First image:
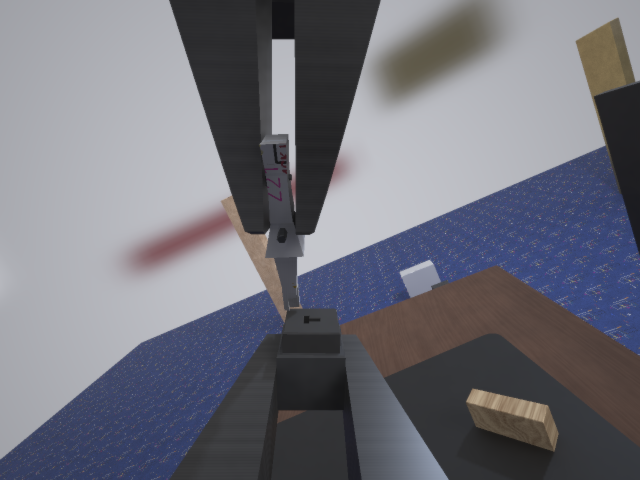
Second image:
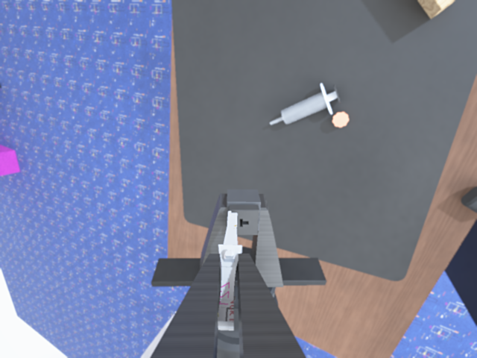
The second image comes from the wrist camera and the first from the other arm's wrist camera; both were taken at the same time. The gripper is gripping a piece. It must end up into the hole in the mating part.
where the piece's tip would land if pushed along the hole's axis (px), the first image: [292, 309]
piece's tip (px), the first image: [292, 305]
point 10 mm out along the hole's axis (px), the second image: [245, 233]
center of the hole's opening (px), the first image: [311, 319]
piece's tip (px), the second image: [232, 213]

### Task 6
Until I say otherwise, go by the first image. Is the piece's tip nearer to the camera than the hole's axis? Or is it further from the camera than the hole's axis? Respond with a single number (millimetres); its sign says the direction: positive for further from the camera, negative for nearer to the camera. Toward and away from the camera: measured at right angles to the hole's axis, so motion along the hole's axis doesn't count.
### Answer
6.9

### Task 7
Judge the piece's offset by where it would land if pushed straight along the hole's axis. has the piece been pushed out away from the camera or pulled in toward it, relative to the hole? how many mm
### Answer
pushed out away from the camera, 6.9 mm

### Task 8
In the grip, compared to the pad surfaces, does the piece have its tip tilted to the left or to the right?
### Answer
right
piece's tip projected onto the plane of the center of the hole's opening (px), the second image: [232, 212]
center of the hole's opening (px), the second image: [244, 223]
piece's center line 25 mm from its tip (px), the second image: [230, 256]
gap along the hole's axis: 1.5 mm
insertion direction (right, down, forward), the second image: [-0.03, -0.38, 0.93]

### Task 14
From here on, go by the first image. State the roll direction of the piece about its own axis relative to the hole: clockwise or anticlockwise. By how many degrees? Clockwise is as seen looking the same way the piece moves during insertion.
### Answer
Can't tell exactly from this view: probably between 23° clockwise and 9° anticlockwise. I'd look again from closer, or from another side.

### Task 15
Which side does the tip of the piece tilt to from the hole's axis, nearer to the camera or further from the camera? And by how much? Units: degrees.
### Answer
further, 19°

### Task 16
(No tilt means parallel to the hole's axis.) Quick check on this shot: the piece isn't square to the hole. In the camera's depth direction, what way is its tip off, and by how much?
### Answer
Away from the camera, 19°
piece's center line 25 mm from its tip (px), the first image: [285, 238]
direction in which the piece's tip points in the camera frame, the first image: [0.03, 0.85, 0.52]

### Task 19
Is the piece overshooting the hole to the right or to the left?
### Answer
left

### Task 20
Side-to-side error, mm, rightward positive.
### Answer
-6.0 mm
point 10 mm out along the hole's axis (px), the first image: [312, 288]

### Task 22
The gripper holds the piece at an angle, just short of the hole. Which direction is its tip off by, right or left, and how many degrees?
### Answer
Right, 4 degrees
